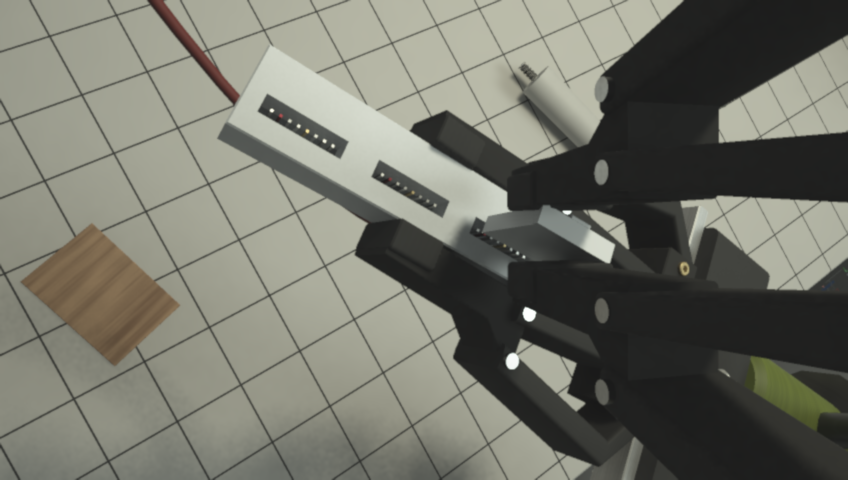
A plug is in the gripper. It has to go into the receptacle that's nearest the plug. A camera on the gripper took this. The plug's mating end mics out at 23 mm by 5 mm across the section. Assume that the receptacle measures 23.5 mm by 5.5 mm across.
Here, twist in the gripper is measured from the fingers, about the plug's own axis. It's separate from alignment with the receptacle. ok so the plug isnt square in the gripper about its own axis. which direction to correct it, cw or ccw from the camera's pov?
ccw

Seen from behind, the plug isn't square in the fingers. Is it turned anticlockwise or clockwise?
clockwise

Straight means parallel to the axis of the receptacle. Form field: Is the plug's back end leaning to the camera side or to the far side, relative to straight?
The back end leans 1.8° to the far side.

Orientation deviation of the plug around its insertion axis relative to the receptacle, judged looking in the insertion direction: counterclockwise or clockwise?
counterclockwise

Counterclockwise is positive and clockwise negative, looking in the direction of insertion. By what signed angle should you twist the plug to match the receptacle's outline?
-2.3°
